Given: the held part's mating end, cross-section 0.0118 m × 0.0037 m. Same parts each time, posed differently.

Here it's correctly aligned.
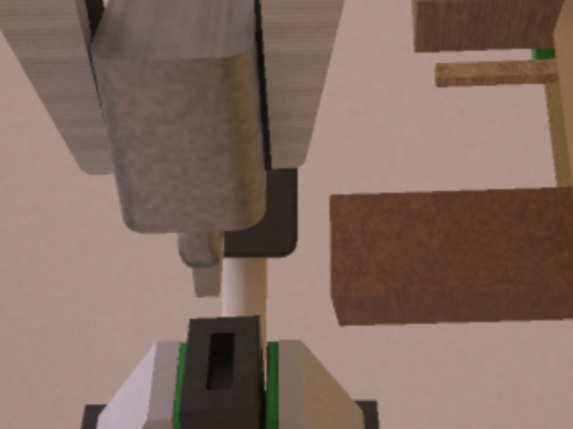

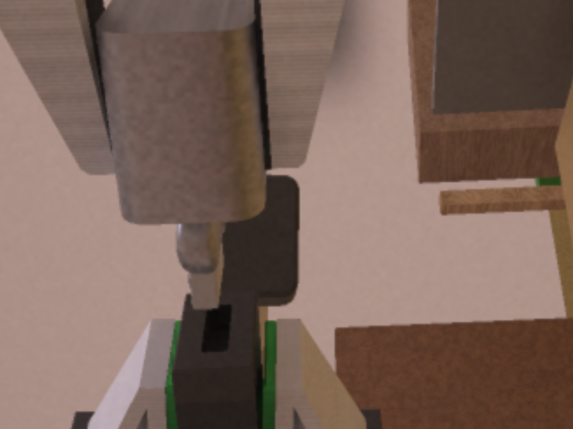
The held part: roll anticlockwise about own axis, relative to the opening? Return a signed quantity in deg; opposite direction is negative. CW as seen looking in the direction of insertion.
0.0
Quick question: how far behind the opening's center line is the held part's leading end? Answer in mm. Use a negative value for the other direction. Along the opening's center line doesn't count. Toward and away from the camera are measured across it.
-5
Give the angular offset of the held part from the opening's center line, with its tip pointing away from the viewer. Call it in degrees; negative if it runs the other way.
0.0
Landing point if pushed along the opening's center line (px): (214, 349)

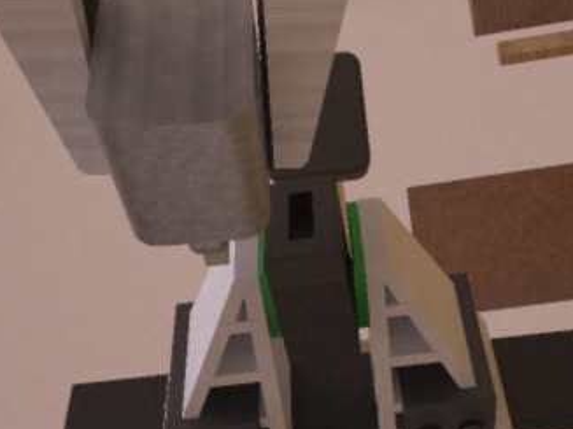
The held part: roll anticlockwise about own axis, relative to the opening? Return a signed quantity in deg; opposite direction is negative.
0.0
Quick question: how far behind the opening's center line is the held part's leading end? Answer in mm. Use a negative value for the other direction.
-2
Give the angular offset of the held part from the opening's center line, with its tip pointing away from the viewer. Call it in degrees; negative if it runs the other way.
20.2
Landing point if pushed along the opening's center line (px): (220, 244)

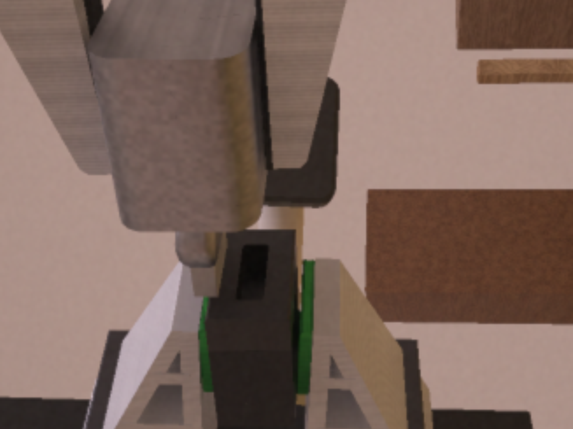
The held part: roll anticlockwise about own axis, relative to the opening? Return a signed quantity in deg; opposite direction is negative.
-0.6
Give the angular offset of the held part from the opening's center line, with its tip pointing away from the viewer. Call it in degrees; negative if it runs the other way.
0.0
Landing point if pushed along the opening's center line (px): (211, 271)

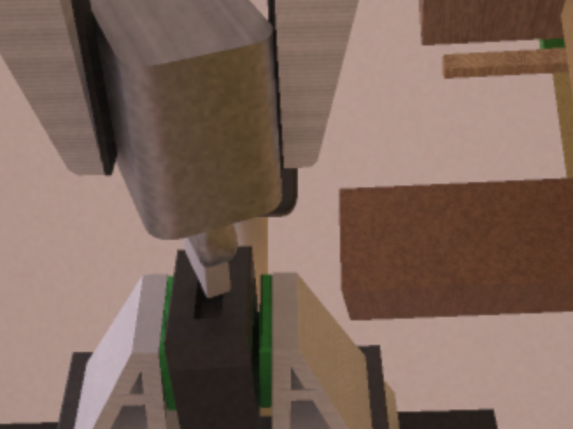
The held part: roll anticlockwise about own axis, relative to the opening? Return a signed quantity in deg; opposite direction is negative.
22.0
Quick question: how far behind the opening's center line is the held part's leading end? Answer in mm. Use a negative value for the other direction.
0
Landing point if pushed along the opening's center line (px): (210, 289)

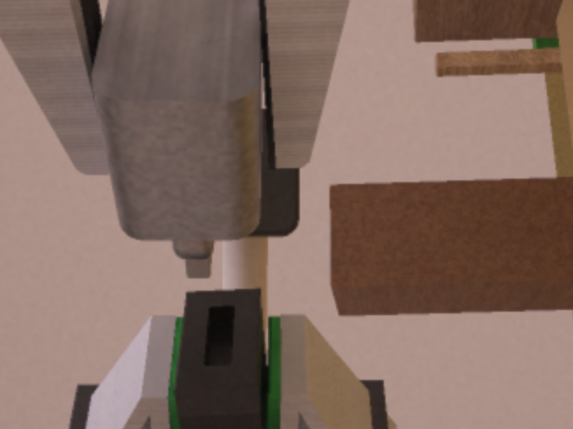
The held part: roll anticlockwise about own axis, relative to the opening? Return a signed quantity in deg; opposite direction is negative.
0.0
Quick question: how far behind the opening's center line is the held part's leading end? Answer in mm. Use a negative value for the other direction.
9
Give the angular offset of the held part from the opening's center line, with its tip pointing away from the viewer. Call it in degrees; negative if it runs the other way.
11.8
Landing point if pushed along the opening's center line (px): (207, 297)

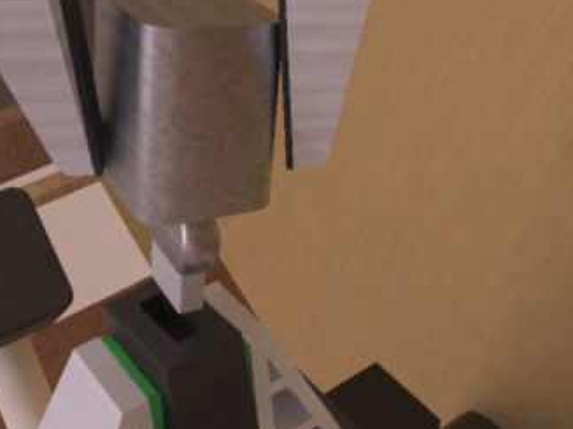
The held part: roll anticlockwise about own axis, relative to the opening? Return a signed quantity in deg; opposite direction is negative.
-8.3
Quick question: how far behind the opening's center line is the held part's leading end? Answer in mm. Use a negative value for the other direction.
1
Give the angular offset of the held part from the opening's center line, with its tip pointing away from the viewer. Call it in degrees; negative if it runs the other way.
-4.2
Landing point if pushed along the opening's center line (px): (180, 310)

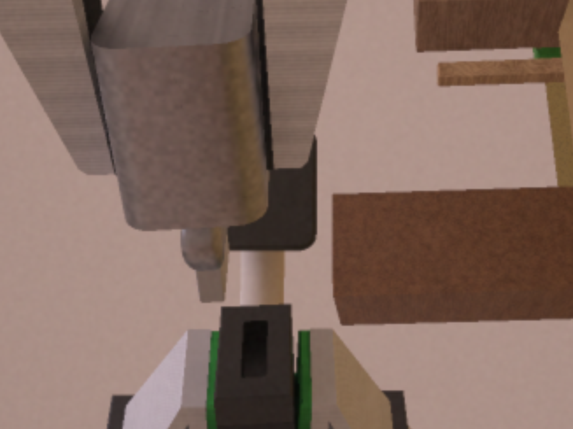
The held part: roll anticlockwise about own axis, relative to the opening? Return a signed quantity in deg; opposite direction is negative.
0.0
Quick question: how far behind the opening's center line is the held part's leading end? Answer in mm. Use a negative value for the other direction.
-1
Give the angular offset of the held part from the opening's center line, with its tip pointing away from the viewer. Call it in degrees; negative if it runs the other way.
-4.3
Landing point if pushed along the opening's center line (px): (224, 359)
